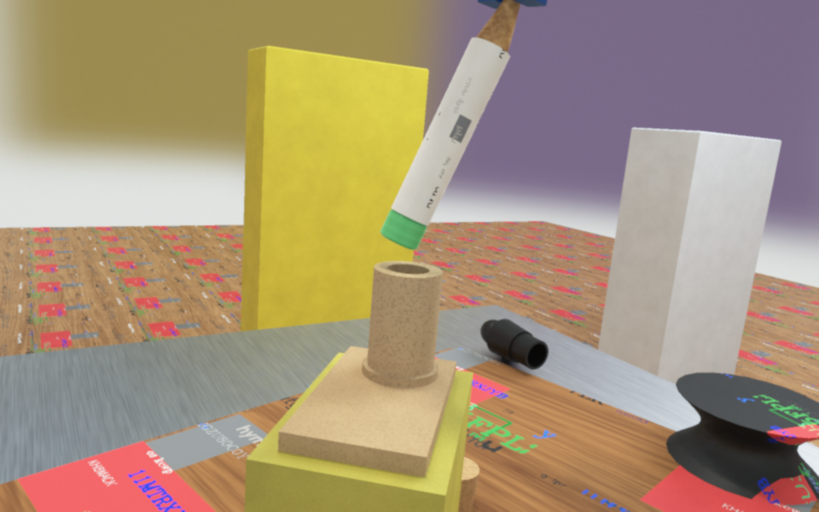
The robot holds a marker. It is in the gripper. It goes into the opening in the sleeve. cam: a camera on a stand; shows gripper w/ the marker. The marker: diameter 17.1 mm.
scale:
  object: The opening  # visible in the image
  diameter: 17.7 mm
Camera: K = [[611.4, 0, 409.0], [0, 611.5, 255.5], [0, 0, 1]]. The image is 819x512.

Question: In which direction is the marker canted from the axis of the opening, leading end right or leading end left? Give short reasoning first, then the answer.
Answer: Leading end at (397, 242)
50 mm back along its center line: (450, 131)
If it were straight, that would be at (407, 119)
The difference has a component of 44.2 px right
At about 2.48 px/mm, that's 44.2 / 2.48 = 17.8 mm
Its tail end leans asin(17.8 / 50) = 21° that way, so its leading end points left
Answer: left
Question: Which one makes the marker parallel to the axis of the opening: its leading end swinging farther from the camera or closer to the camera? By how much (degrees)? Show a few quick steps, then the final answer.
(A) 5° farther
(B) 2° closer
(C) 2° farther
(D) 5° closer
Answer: If it were straight, the marker would be seen about 79° from end-on
It's seen about 84° from end-on
Its tail end leans 84 - 79 = 5° farther from the camera, so its leading end points closer to the camera
Answer: A
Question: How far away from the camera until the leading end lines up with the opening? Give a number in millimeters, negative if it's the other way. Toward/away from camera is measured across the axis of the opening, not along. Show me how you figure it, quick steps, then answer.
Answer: Leading end at (397, 242), opening at (408, 269)
Gap along the axis ≈ 10.3 mm
Pushed straight in, it lands at (395, 266)
Its miss has a component of 1.9 px farther from the camera
Scale that way ≈ 0.54 px/mm
Offset = 1.9 / 0.54 = 3.5 mm
Answer: -3.5
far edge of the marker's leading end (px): (397, 239)
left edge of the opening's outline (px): (387, 267)
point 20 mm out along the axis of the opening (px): (412, 221)
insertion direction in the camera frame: [-0.08, 0.98, 0.20]
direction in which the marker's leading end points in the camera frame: [-0.43, 0.89, 0.12]
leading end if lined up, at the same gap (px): (410, 244)
